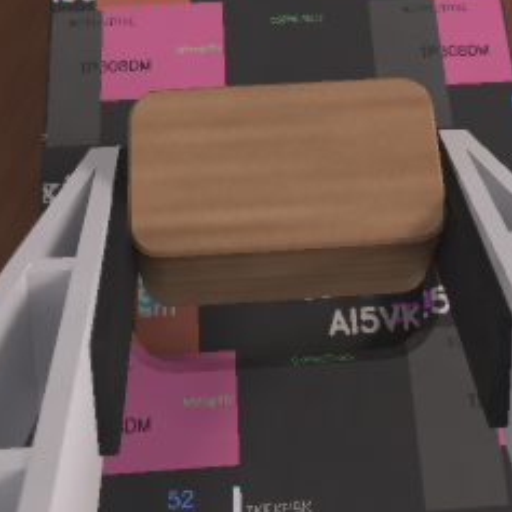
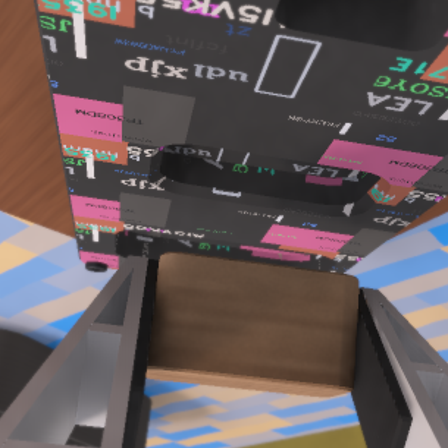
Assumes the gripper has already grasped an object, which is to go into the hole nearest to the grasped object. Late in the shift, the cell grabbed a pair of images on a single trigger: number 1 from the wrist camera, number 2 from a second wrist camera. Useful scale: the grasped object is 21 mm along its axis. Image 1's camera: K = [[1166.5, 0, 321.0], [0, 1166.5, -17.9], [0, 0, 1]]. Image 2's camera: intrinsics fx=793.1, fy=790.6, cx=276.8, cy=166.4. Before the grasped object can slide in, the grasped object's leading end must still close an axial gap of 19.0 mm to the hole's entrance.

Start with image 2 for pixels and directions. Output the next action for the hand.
It's lined up and straight, so slide it straight in.

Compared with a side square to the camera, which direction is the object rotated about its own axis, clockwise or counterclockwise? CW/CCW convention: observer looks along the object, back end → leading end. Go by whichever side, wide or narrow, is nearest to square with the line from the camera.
Clockwise
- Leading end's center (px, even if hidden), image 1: [282, 222]
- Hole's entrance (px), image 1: [276, 259]
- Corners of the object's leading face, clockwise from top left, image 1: [146, 158], [408, 144], [426, 288], [146, 306]
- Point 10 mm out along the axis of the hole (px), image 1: [277, 236]
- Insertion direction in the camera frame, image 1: [-0.05, 0.53, 0.85]
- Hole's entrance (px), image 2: [266, 184]
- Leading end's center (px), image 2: [255, 274]
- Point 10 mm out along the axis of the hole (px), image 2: [261, 231]
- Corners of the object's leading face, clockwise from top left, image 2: [164, 249], [361, 275], [333, 295], [158, 273]
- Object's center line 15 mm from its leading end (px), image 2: [247, 353]
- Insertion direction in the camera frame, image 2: [0.09, -0.93, 0.35]
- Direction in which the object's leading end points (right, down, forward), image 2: [0.09, -0.93, 0.35]
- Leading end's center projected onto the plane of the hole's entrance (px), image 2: [265, 181]
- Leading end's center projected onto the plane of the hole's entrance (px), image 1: [280, 267]
